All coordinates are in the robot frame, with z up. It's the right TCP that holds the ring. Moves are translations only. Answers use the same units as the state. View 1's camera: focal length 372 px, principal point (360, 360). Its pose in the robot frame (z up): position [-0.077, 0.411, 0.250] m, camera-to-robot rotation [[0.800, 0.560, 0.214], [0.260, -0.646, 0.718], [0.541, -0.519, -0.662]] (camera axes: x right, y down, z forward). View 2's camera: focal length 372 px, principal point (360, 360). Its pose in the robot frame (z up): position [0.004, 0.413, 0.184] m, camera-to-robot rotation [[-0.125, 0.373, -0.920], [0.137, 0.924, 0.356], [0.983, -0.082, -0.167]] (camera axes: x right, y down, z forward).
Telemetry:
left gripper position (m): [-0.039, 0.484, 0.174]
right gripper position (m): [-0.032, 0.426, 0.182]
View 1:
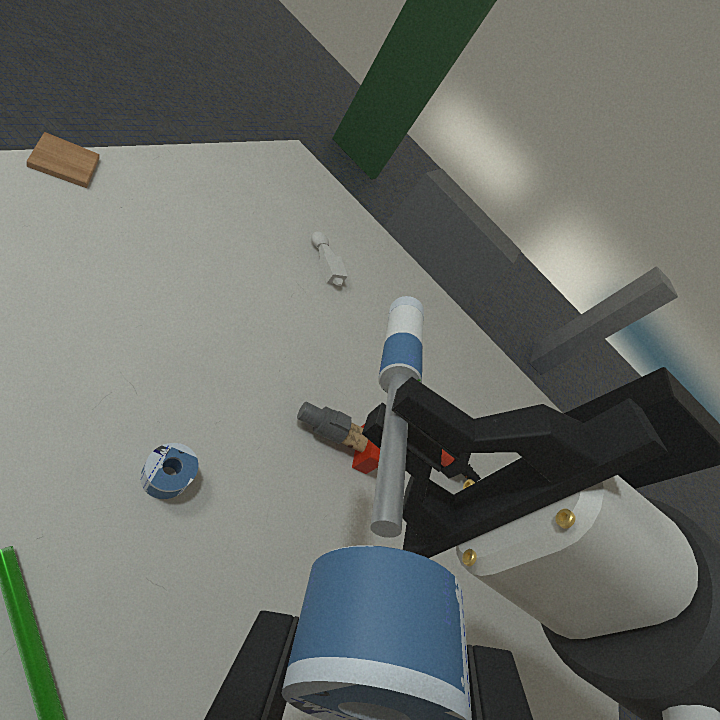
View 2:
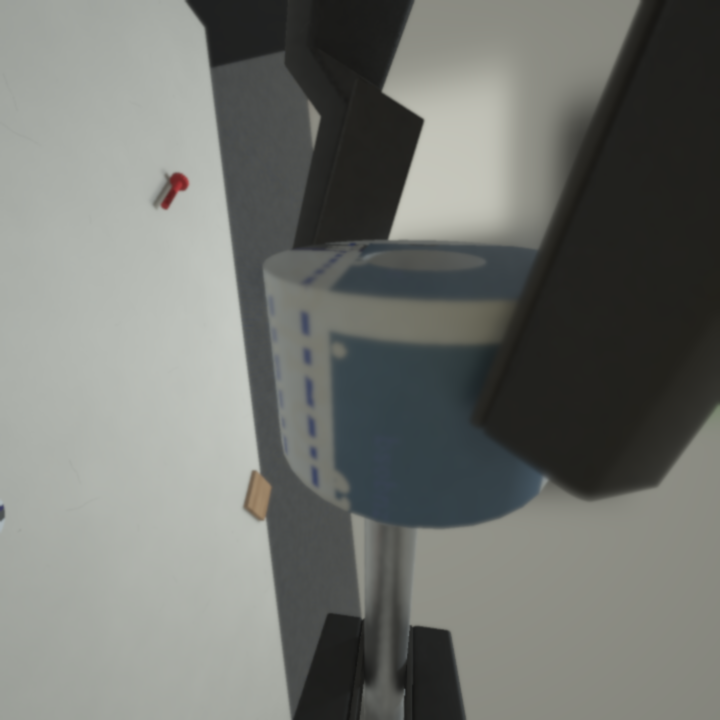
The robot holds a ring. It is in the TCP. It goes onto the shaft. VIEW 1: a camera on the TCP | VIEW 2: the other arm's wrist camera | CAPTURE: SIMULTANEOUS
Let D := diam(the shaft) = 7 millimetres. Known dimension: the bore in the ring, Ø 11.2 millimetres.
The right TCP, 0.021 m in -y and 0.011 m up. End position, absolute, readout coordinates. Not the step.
[-0.032, 0.405, 0.193]
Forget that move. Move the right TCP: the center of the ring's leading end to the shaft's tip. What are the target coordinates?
[-0.032, 0.438, 0.179]
